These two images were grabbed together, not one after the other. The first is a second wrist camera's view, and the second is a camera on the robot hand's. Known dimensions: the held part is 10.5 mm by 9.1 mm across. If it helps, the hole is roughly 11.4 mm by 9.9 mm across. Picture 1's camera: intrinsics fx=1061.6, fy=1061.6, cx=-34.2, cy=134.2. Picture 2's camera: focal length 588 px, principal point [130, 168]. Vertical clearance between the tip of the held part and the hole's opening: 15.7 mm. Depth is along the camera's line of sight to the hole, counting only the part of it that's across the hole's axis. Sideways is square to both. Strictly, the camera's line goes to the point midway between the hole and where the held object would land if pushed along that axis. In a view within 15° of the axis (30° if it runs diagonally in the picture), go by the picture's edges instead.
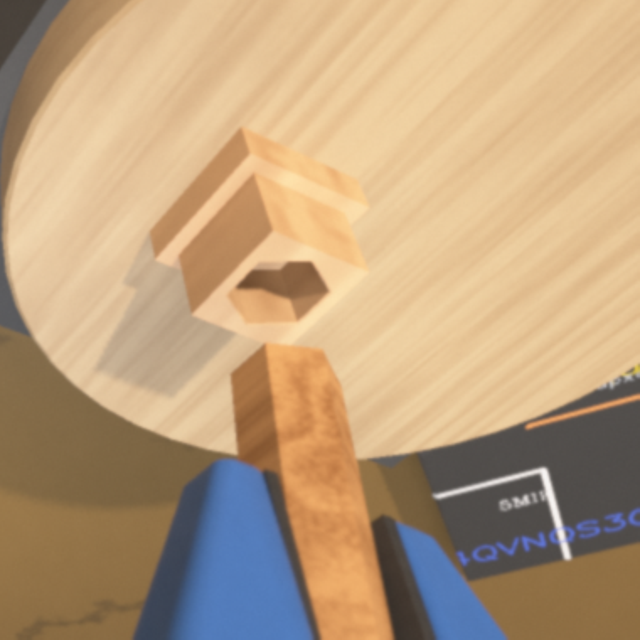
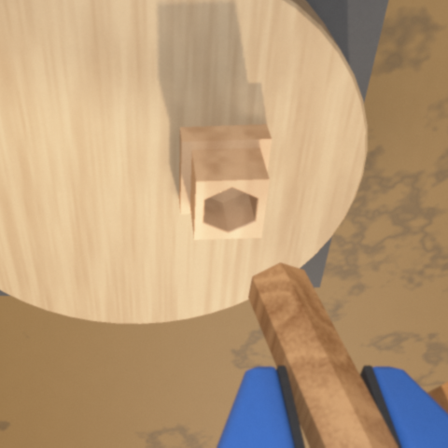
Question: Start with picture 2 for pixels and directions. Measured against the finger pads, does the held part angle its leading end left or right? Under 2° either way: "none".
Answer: left

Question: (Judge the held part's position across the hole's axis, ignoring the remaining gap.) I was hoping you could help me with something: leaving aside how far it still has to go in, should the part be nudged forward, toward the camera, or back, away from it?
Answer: forward

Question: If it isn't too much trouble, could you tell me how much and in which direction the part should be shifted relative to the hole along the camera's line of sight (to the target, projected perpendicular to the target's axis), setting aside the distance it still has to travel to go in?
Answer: 3.7 mm toward the camera

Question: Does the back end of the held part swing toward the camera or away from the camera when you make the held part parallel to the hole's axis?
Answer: toward

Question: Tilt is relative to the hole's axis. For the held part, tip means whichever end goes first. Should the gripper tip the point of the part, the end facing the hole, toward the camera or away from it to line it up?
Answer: Away from it

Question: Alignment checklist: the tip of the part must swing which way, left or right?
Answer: right

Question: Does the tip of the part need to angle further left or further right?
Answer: Further right

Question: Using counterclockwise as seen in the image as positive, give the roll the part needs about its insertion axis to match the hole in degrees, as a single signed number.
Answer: 2.3

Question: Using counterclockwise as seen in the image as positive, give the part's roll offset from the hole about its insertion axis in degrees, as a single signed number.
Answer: -2.3

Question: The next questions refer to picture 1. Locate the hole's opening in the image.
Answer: [278, 294]

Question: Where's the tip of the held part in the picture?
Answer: [285, 378]

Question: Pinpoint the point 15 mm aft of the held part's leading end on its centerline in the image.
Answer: [304, 506]

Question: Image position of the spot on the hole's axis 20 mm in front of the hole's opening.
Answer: [326, 446]

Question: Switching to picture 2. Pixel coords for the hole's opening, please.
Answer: [230, 210]

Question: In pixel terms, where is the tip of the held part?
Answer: [275, 282]

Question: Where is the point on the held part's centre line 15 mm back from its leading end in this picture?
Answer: [311, 358]

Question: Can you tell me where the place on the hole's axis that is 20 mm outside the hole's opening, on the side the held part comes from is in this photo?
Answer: [246, 294]

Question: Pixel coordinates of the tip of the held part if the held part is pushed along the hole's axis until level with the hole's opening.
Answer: [259, 219]

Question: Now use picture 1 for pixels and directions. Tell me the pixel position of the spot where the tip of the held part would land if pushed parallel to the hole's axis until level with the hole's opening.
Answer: [251, 263]

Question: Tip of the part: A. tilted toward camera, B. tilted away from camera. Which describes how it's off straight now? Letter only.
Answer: B

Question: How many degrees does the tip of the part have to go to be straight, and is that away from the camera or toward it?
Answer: 7.5°, toward the camera
